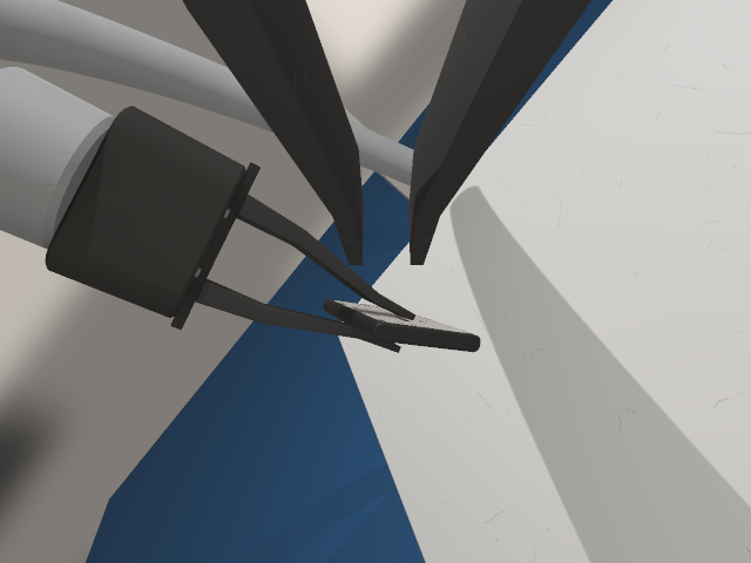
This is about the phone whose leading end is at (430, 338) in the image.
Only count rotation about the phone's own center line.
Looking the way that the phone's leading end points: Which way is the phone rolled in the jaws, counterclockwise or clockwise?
Clockwise
